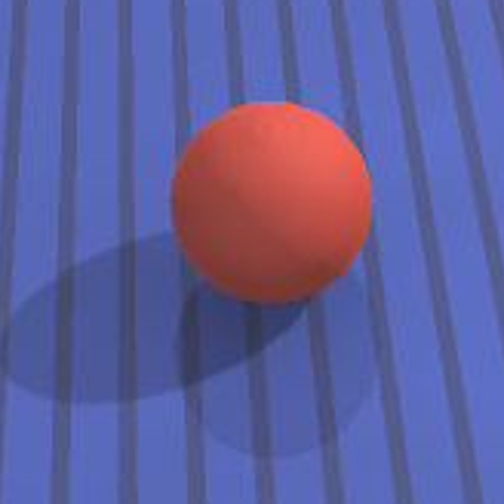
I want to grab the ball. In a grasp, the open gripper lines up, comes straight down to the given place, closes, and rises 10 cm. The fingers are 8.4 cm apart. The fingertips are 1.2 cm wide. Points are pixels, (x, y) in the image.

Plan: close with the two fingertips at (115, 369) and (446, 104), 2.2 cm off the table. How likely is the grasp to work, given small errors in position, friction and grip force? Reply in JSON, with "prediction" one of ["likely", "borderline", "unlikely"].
{"prediction": "borderline"}
